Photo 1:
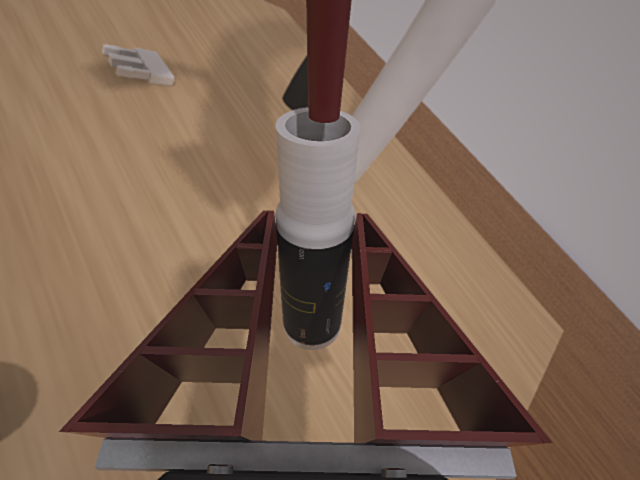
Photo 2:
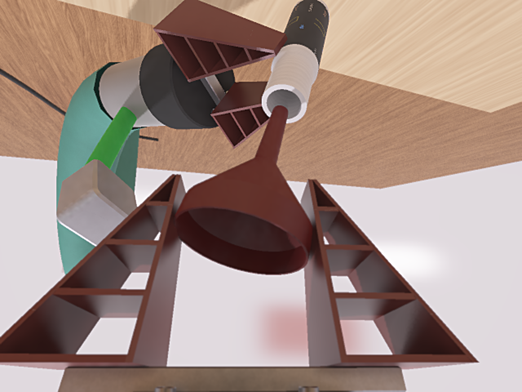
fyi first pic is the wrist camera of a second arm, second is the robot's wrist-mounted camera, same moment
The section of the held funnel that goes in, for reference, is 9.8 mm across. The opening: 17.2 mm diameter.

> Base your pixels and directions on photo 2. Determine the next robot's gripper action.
It's lined up and straight, so push it straight in.
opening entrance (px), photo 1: (318, 125)
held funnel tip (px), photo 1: (324, 116)
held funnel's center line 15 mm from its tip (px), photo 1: (326, 50)
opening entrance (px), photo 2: (283, 104)
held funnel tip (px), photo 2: (280, 112)
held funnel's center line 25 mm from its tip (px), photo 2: (269, 148)
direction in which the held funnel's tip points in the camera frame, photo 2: [0.23, -0.80, 0.56]
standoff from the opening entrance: 3 mm
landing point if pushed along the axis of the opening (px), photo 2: (281, 108)
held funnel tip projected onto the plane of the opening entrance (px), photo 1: (323, 128)

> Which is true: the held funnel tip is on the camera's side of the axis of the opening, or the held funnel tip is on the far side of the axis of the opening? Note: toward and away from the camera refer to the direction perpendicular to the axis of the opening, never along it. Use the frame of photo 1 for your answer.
camera's side
